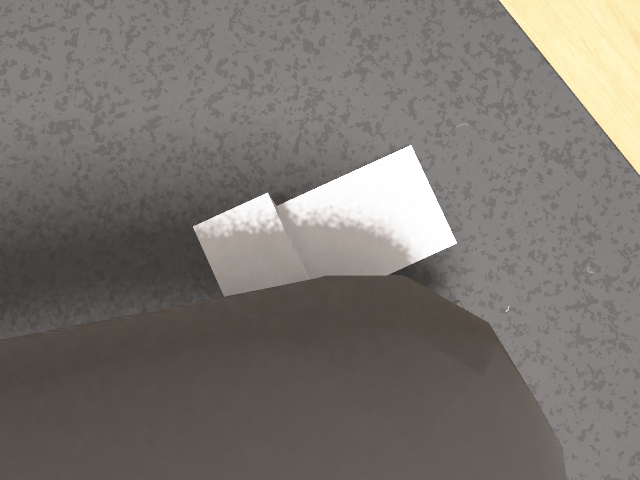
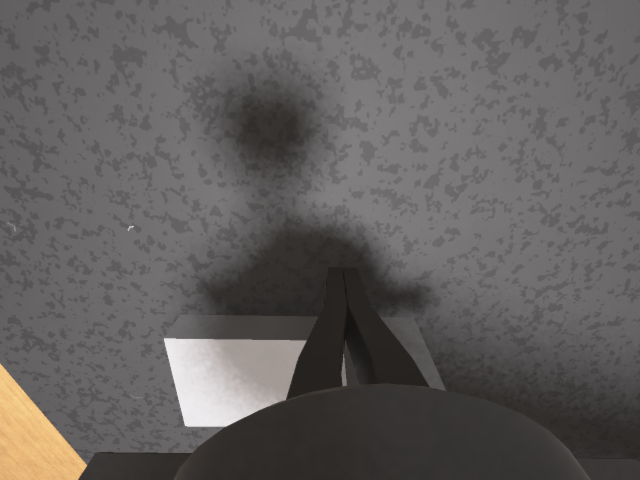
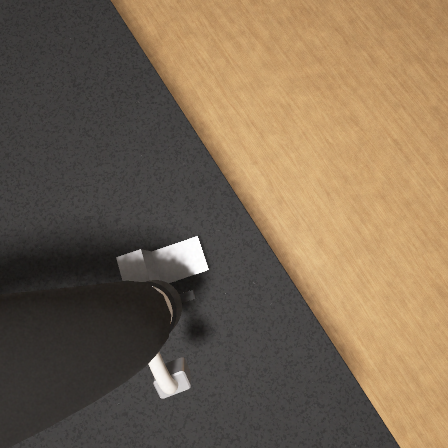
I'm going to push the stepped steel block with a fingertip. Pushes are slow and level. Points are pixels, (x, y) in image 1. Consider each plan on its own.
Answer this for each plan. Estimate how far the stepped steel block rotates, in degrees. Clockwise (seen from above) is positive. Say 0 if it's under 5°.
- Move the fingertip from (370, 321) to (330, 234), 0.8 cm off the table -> -31
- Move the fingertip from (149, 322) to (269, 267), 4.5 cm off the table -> 0
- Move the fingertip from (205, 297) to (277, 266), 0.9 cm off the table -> 0
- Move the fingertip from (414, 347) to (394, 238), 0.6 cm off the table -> -20
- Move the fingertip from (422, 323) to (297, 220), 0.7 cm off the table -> -37
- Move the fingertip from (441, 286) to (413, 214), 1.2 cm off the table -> -22
